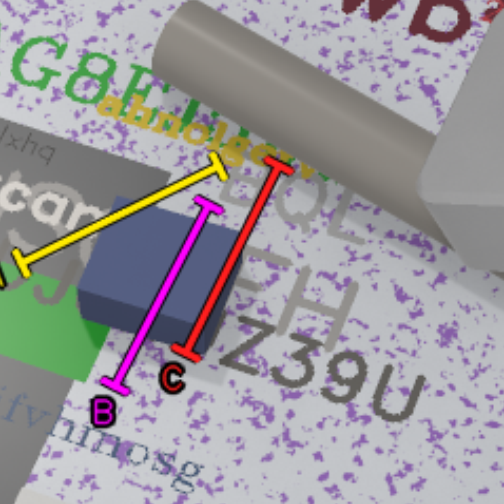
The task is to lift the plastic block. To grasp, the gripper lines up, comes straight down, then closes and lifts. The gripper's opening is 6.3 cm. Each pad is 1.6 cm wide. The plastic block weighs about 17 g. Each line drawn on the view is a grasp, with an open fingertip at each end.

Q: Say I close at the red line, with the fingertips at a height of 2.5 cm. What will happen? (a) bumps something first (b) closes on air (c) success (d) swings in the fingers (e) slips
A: b
